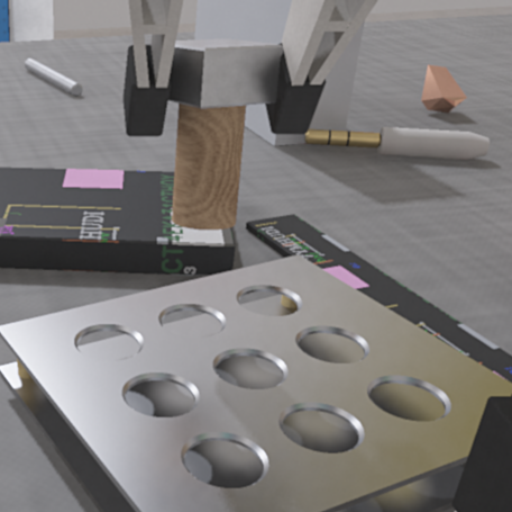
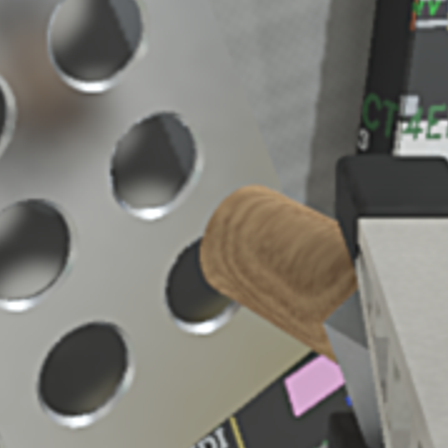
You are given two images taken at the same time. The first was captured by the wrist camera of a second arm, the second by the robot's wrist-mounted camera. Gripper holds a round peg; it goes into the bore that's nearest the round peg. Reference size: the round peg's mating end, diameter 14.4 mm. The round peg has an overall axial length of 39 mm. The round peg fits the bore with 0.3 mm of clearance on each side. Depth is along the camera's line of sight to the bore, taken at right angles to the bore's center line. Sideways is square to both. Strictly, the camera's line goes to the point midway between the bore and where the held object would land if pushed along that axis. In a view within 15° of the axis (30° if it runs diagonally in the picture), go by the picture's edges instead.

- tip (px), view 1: (203, 221)
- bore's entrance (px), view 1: (192, 320)
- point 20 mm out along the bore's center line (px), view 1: (198, 246)
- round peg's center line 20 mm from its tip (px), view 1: (210, 132)
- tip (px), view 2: (243, 238)
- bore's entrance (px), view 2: (157, 164)
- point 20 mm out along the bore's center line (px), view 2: (228, 213)
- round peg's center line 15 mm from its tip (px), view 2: (325, 284)
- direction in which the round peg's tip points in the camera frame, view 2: [-0.60, -0.16, 0.78]
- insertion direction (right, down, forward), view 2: [-0.49, -0.16, 0.86]
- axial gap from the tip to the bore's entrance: 27.4 mm
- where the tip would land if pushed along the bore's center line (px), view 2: (144, 168)
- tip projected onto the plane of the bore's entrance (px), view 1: (194, 324)
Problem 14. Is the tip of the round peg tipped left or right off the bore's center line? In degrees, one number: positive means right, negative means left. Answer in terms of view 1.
1
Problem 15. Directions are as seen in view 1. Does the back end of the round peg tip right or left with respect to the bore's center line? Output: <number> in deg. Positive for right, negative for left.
-1
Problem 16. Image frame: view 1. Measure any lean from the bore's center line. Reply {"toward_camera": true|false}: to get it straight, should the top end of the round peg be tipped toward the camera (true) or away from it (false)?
{"toward_camera": true}
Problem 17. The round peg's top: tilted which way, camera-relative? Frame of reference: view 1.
Away from the camera.
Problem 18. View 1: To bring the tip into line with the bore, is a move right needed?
no
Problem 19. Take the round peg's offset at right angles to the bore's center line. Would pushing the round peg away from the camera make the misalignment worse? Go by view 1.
No
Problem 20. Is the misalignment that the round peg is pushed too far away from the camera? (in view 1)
No
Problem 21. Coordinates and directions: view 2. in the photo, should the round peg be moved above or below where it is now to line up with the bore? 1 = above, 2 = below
1
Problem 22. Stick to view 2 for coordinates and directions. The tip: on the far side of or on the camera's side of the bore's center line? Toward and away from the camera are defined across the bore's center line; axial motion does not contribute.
camera's side
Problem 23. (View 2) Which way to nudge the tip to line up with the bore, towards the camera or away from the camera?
away
